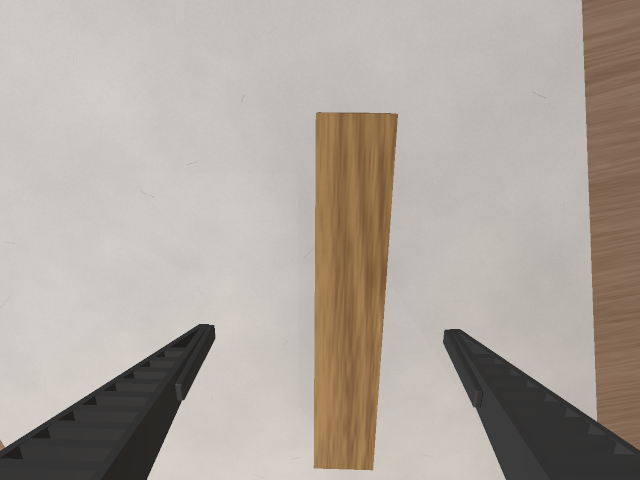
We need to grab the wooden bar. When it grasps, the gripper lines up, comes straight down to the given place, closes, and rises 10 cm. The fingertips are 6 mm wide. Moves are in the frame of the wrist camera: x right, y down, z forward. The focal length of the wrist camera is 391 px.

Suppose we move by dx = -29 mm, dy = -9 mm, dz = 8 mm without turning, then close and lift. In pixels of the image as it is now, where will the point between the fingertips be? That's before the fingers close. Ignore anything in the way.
(258, 307)

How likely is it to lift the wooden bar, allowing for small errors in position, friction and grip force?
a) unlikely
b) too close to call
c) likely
a

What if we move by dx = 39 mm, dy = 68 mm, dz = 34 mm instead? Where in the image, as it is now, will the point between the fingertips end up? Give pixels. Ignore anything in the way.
(408, 458)
